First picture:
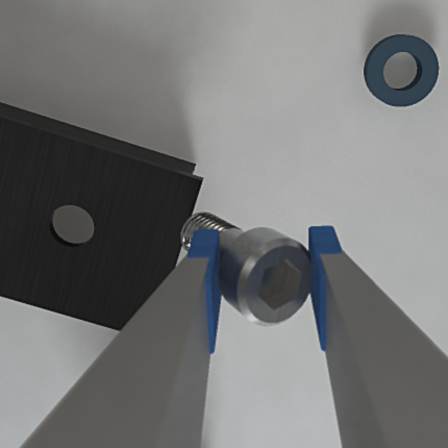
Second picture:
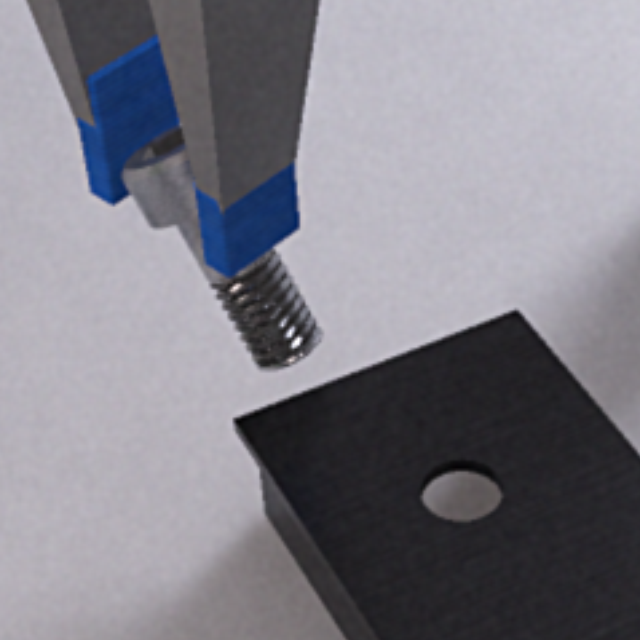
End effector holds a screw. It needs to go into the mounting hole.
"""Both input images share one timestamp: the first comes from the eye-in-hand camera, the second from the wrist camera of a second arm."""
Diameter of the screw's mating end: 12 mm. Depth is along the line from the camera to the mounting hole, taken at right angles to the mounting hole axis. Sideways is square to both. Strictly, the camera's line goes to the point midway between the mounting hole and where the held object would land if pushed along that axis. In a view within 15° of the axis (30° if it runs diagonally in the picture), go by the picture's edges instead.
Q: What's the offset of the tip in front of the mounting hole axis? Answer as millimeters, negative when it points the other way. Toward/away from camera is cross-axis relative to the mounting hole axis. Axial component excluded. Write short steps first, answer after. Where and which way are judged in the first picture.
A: The first picture: tip at (200, 233), mounting hole at (71, 226)
The second picture: tip at (290, 351), mounting hole at (461, 489)
Let g be the gap along the axis, d the offset away from the first picture's camera, and s the offset to the right in the first picture
s ≈ 30.4 mm
In the first picture it looks -18.9 mm out along the axis: 0.48 g + 0.86 d - 0.18 s = -18.9
In the second picture it looks 21.7 mm out along the axis: 0.67 g + 0.2 d + 0.72 s = 21.7
Solving: g = 5.3 mm, d = -18.5 mm
Answer: +18.5
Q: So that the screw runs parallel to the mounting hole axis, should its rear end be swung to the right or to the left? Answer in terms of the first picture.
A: left
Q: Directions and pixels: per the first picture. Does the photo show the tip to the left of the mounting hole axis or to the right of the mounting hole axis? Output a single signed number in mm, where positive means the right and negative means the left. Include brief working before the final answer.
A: Tip at (200, 233), mounting hole at (71, 226)
Gap along the axis ≈ 5.6 mm
Pushed straight in, it lands at (202, 225)
Its miss has a component of 112.8 px to the right
Scale that way ≈ 3.72 px/mm
Offset = 112.8 / 3.72 = 30.3 mm
Answer: +30.3
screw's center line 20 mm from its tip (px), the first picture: (237, 257)
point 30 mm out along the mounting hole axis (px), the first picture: (25, 278)
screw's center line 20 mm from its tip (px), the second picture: (229, 242)
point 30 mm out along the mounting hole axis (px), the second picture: (460, 344)
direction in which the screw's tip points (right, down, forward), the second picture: [0.42, 0.81, 0.41]
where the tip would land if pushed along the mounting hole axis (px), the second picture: (293, 377)
